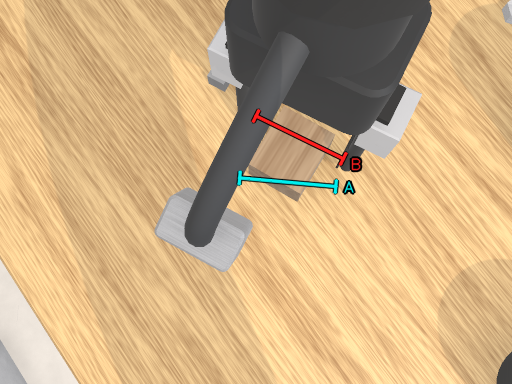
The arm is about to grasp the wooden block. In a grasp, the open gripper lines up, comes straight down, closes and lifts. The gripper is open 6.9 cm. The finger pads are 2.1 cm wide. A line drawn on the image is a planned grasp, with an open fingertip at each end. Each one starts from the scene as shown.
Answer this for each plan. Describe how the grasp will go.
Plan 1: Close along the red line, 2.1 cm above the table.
It's held firmly, and lifts cleanly.
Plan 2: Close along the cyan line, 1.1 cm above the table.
It's held firmly, and lifts cleanly.
